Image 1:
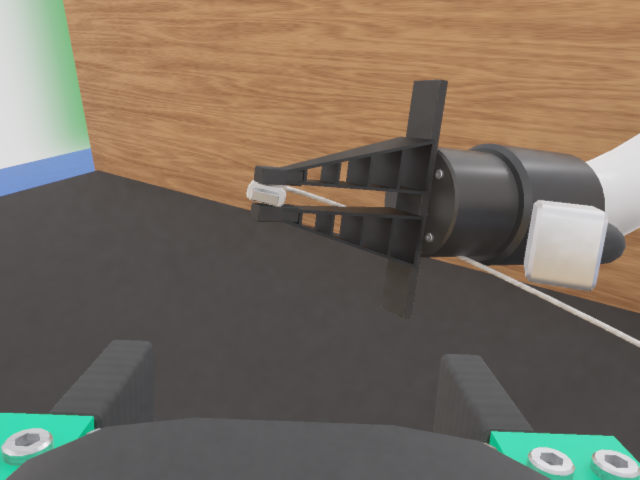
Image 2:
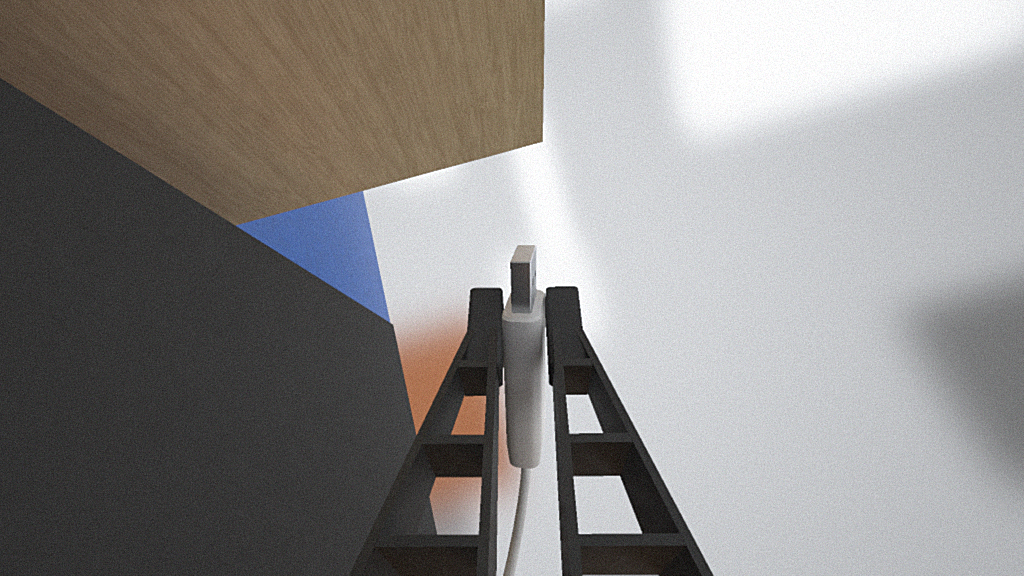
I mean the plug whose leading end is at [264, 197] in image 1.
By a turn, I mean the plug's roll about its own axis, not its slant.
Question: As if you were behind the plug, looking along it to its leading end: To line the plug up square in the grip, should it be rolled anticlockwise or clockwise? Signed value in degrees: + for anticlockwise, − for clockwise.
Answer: -7
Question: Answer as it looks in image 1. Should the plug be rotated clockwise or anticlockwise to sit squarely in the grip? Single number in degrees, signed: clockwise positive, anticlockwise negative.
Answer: -7
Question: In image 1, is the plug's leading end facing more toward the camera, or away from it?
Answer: Toward
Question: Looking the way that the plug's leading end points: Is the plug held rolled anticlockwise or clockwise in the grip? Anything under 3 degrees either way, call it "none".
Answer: Anticlockwise
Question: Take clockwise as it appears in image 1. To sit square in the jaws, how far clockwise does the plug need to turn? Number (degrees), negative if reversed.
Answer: -7
